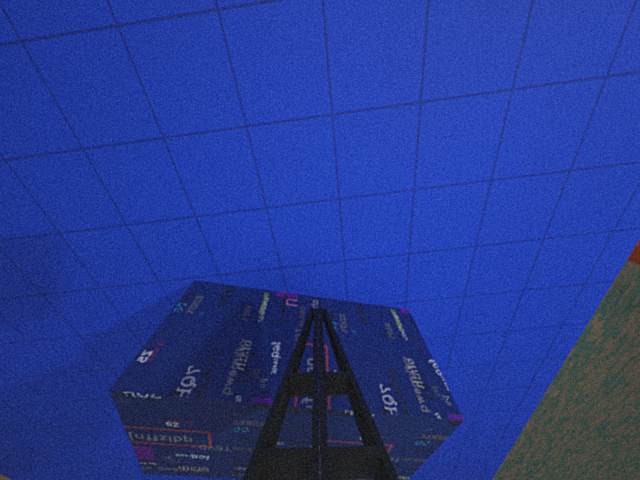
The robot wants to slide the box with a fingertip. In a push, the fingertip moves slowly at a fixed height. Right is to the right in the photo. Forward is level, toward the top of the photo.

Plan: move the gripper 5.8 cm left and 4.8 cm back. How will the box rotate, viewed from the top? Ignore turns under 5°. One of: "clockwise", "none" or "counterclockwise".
counterclockwise

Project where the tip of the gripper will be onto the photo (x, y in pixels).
(201, 384)

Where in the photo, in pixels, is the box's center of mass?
(294, 380)
